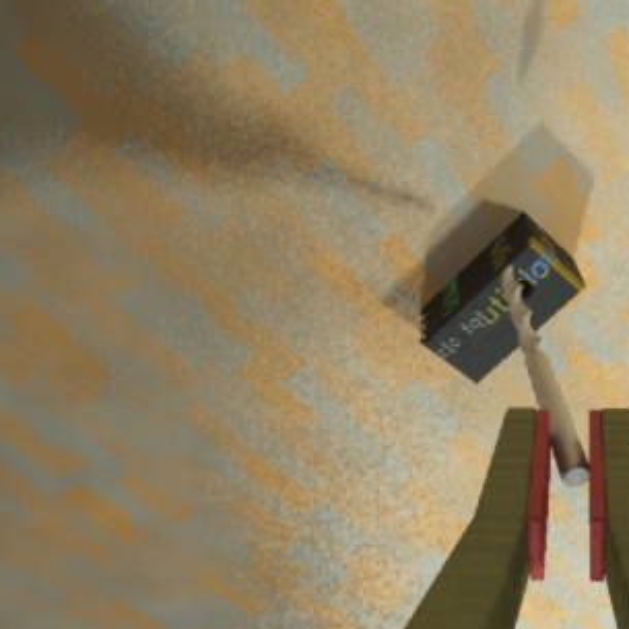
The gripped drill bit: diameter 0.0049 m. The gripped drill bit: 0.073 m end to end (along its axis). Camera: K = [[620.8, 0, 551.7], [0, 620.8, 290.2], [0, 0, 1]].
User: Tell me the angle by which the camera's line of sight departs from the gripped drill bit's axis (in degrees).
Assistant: 27°
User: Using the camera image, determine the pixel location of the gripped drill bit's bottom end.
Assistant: (507, 272)
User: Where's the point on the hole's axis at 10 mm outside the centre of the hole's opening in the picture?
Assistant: (527, 306)
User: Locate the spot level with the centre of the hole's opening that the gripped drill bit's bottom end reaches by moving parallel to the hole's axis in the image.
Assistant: (503, 254)
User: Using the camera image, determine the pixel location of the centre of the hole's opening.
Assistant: (522, 289)
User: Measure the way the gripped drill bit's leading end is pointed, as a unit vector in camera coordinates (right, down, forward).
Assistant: [-0.21, -0.46, 0.86]
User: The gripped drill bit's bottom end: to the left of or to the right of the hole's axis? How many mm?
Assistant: left, 3 mm
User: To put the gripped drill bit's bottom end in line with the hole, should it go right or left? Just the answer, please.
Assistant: right
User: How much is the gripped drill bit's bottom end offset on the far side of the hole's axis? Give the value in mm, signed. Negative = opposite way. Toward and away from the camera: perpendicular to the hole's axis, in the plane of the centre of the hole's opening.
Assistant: -12
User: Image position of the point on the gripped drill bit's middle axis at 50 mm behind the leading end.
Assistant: (547, 390)
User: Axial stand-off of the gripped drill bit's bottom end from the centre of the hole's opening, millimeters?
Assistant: 11 mm
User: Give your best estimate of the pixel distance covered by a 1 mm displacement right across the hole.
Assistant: 3.6
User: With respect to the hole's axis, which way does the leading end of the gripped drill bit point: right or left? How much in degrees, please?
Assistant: left, 3°
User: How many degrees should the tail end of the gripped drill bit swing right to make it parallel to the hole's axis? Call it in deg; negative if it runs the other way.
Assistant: -3
